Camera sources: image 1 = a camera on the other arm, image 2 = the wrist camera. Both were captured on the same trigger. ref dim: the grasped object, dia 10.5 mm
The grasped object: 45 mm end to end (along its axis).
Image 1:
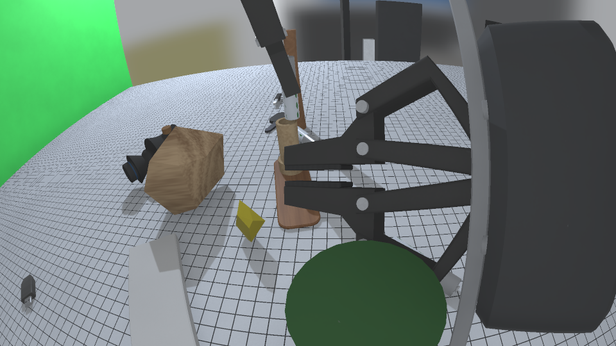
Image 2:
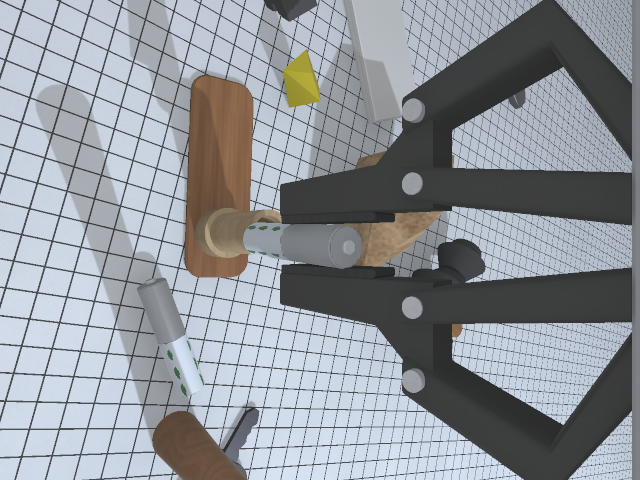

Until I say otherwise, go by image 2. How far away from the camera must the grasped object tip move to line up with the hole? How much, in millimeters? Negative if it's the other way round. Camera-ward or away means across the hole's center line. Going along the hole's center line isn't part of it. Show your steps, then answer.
Image 2: tip at (257, 239), hole at (269, 232)
Image 1: tip at (292, 117), hole at (286, 121)
Let g be the gap along the axis, d the offset away from image 2's camera, and s the offset downward in image 2
s ≈ 2.1 mm
In image 2 it looks -3.7 mm out along the axis: 0.5 g + 0.87 d - 0.01 s = -3.7
In image 1 it looks 1.9 mm out along the axis: 0.92 g - 0.02 d + 0.4 s = 1.9
Solving: g = 1.0 mm, d = -4.8 mm
Answer: 4.8

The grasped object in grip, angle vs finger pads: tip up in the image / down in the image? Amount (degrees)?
3° up

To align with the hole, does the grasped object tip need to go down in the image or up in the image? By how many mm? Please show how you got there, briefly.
Tip at (257, 239), hole at (269, 232)
Gap along the axis ≈ 1.1 mm
Pushed straight in, it lands at (255, 239)
Its miss has a component of 6.6 px down in the image
Scale that way ≈ 3.1 px/mm
Offset = 6.6 / 3.1 = 2.1 mm
Answer: 2.1 mm up

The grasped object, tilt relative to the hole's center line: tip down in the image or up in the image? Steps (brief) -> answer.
Tip at (257, 239)
30 mm back along its center line: (312, 244)
If it were straight, that would be at (312, 240)
The difference has a component of 4.0 px down in the image
At about 3.81 px/mm, that's 4.0 / 3.81 = 1.0 mm
Its tail end leans asin(1.0 / 30) = 2° that way, so its tip points up in the image
Answer: Up
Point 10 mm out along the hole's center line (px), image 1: (284, 108)
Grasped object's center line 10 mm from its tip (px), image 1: (291, 104)
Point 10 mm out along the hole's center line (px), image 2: (285, 232)
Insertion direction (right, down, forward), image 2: [-0.59, -0.01, 0.80]
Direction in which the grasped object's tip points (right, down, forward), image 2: [-0.59, -0.04, 0.80]
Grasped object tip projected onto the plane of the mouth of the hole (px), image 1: (292, 119)
